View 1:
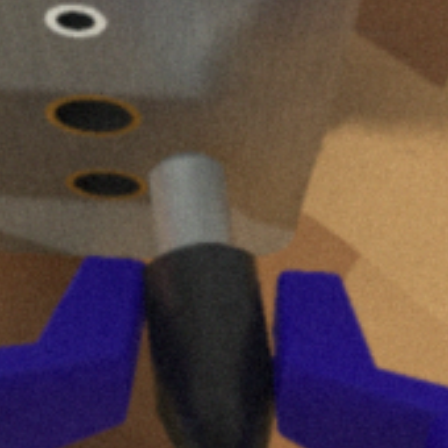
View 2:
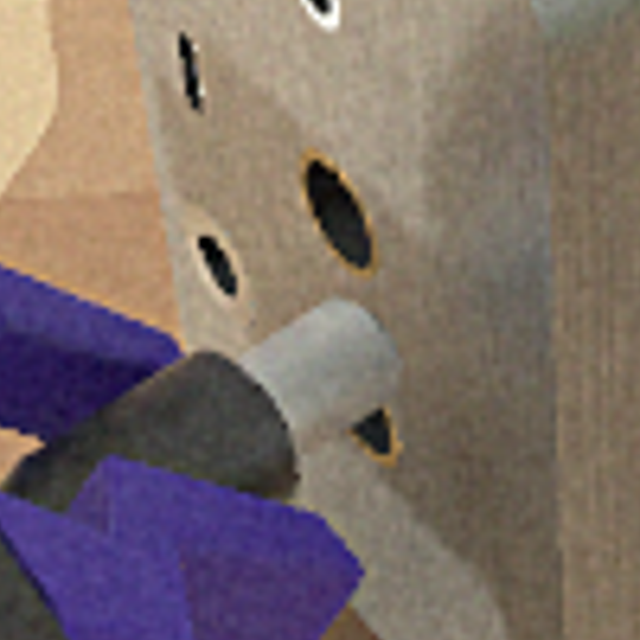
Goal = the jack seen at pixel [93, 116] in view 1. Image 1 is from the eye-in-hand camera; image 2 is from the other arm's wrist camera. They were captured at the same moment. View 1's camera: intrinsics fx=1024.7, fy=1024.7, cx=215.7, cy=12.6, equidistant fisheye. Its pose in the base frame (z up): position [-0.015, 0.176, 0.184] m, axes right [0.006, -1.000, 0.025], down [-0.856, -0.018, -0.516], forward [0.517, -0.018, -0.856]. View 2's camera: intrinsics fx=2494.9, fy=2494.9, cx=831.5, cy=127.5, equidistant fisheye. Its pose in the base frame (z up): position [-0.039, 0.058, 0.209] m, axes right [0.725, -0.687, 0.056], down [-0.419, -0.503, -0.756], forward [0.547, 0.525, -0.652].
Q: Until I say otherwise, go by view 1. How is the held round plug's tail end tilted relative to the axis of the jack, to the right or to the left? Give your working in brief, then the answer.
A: Leading end at (185, 164)
30 mm back along its center line: (216, 398)
If it were straight, that would be at (178, 404)
The difference has a component of 36.3 px to the right
At about 8.87 px/mm, that's 36.3 / 8.87 = 4.1 mm
Its tail end leans asin(4.1 / 30) = 8° that way, so its leading end points to the left
So: Right
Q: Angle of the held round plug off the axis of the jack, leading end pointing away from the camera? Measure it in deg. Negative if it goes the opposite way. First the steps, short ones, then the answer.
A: If it were straight, the held round plug would be seen about 67° from end-on
It's seen about 63° from end-on
Its tail end leans 67 - 63 = 4° nearer to the camera, so its leading end points further from the camera
So: +4
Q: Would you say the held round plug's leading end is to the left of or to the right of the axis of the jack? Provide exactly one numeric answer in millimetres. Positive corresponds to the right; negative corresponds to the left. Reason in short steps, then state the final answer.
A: Leading end at (185, 164), jack at (93, 116)
Gap along the axis ≈ 5.1 mm
Pushed straight in, it lands at (186, 127)
Its miss has a component of 93.5 px to the right
Scale that way ≈ 7.98 px/mm
Offset = 93.5 / 7.98 = 11.7 mm
So: +11.7
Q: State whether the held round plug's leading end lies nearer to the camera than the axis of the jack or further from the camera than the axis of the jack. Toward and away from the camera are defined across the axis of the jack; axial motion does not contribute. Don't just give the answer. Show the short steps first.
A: View 1: leading end at (185, 164), jack at (93, 116)
View 2: leading end at (371, 342), jack at (338, 214)
Let g be the gap along the axis, d the offset away from view 1's camera, and s the offset to the right in view 1
s ≈ 11.7 mm
In view 1 it looks 5.1 mm out along the axis: 0.91 g + 0.42 d - 0.02 s = 5.1
In view 2 it looks 10.2 mm across the axis (down is positive): 0.64 d + 0.77 s = 10.2
Solving: g = 5.0 mm, d = 1.9 mm
So: Further
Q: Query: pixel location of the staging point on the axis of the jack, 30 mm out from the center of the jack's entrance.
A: (77, 353)
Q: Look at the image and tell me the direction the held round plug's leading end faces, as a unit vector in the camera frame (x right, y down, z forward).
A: [-0.13, -0.81, 0.58]
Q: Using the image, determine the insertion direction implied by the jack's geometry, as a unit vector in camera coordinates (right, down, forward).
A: [0.01, -0.86, 0.52]
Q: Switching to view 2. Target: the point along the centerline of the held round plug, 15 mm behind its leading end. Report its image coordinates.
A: (229, 434)
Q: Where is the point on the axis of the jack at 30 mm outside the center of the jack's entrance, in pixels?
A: (26, 379)
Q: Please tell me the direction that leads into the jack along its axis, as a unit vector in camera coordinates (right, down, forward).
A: [0.73, -0.41, 0.54]
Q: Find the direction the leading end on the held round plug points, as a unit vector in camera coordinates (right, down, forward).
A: [0.62, -0.42, 0.66]
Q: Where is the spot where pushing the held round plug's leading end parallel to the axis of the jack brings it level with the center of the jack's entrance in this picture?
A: (422, 314)
